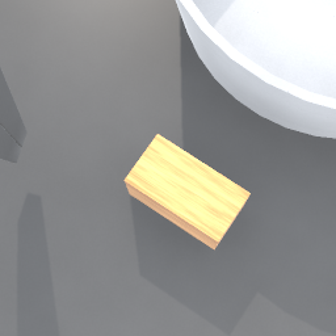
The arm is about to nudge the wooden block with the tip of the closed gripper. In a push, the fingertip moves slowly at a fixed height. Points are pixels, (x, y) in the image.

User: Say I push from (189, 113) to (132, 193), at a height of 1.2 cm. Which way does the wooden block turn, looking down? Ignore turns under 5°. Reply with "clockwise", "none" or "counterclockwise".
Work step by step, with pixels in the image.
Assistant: In the image, it goes mostly down.
The center of mass is at (186, 193).
The push's line passes left of the center of mass.
Pushing down, left of the center of mass, turns it counterclockwise.
Answer: counterclockwise
